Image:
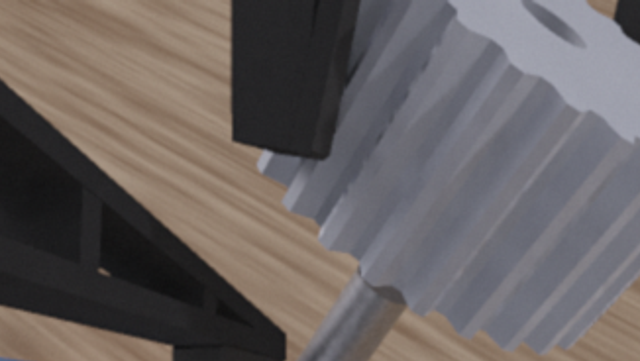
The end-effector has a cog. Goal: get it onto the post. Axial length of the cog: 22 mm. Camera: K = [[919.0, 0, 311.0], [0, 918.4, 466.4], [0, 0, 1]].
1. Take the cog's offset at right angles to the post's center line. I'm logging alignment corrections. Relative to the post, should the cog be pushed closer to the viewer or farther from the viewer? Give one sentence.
It should be pushed farther from the viewer.

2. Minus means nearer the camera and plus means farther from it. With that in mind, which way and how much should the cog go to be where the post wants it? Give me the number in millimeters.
+1 mm

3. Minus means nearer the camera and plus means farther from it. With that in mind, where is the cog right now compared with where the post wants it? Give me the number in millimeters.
-1 mm

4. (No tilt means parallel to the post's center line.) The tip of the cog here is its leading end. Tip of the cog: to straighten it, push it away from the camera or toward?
Toward

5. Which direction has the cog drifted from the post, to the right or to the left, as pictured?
It has drifted to the left.

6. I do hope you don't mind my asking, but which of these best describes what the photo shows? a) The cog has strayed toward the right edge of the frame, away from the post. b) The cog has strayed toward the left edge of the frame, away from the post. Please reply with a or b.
b

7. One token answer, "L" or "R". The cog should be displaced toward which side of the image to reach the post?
R
